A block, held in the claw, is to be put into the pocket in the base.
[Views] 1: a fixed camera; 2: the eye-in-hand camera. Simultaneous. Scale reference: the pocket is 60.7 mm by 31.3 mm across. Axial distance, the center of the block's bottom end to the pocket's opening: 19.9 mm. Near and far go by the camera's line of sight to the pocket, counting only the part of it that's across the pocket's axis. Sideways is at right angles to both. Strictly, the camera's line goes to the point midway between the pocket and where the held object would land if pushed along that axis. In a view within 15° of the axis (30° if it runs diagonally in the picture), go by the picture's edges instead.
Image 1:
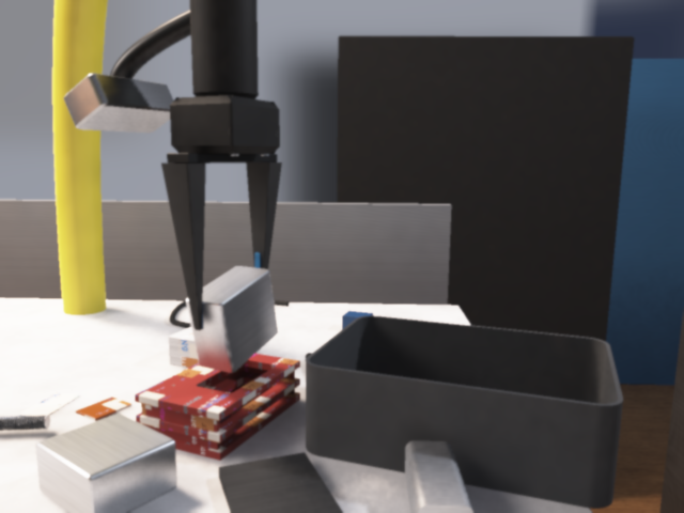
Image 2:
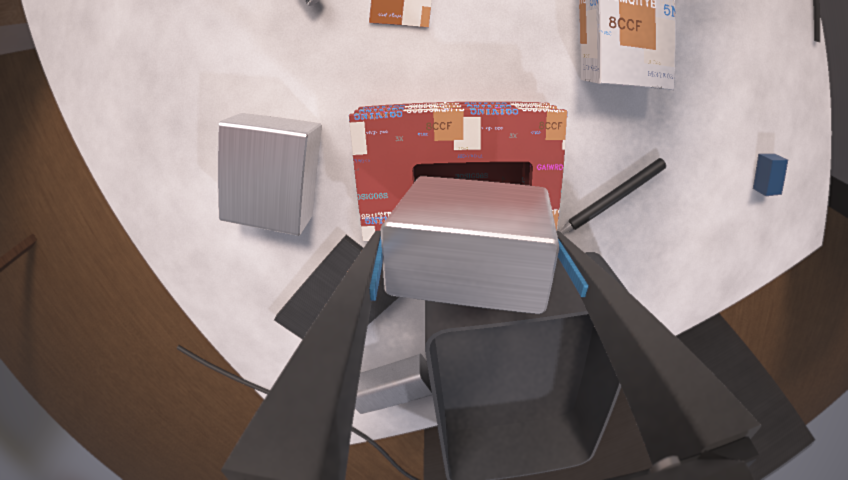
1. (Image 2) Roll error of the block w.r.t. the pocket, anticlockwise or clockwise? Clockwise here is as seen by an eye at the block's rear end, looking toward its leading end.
clockwise
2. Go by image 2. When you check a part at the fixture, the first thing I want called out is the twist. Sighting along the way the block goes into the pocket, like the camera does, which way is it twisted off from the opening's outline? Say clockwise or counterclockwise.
clockwise
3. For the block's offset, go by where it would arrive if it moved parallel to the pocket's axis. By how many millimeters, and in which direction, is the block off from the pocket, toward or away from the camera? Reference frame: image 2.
2.5 mm away from the camera
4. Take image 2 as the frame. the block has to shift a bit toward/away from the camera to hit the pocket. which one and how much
toward, 2.5 mm
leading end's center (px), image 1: [240, 348]
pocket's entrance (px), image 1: [237, 375]
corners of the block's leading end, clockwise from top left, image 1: [199, 366], [246, 327], [278, 333], [232, 373]
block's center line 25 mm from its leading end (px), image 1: [235, 318]
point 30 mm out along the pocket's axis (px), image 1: [236, 335]
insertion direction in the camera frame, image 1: [-0.01, 0.98, 0.18]
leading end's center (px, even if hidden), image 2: [480, 211]
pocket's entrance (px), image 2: [473, 191]
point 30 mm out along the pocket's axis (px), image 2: [481, 215]
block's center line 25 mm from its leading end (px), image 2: [474, 236]
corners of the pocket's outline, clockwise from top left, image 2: [411, 164], [533, 161], [529, 218], [415, 222]
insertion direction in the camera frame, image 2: [0.00, -0.46, 0.89]
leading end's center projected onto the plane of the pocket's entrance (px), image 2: [474, 196]
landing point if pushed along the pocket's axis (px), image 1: [241, 375]
